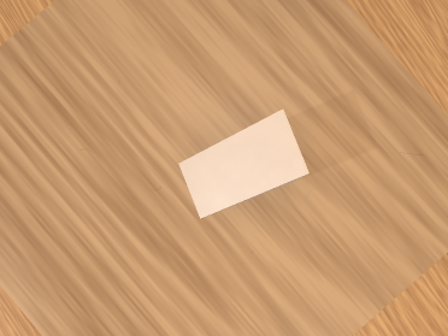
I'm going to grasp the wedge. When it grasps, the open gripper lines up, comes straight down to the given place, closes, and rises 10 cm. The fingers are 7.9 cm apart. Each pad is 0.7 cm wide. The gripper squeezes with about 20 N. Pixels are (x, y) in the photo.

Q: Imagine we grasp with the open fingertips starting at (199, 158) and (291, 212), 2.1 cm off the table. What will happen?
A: It slips out of the fingers as they lift.
